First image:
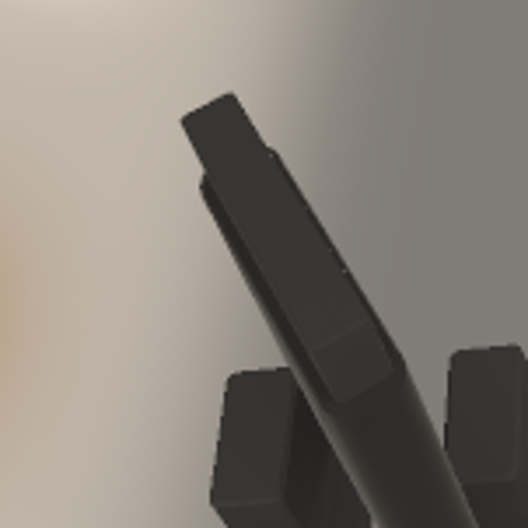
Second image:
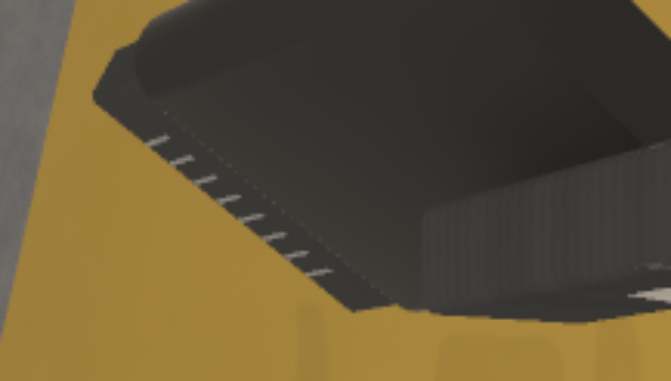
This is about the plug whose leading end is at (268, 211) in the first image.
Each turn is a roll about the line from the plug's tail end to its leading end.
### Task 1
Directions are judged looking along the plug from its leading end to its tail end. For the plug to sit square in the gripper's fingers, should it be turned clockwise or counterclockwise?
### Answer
clockwise
